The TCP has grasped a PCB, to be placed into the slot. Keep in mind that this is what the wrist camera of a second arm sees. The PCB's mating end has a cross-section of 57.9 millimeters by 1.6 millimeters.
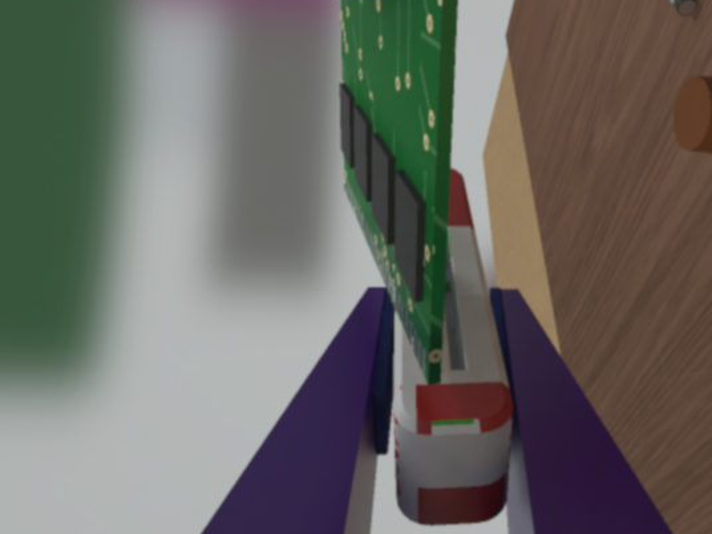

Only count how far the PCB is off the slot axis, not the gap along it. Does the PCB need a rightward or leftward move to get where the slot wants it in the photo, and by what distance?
Rightward, 10.6 mm

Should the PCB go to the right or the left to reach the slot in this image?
The right

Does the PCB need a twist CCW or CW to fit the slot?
It needs a 14° twist CW.

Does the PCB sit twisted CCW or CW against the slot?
It sits twisted 14° CCW.

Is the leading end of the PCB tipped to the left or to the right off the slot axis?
Left

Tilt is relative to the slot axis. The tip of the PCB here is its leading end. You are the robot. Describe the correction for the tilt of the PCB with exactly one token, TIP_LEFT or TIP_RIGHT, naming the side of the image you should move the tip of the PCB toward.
TIP_RIGHT

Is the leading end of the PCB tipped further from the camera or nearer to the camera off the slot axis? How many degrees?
Nearer, 1°

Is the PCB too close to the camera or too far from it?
Too close
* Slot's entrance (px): (444, 253)
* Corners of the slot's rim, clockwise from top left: (432, 184), (441, 184), (465, 365), (450, 365)
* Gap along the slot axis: 3.1 mm
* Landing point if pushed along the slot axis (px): (381, 279)
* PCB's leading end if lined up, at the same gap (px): (444, 237)
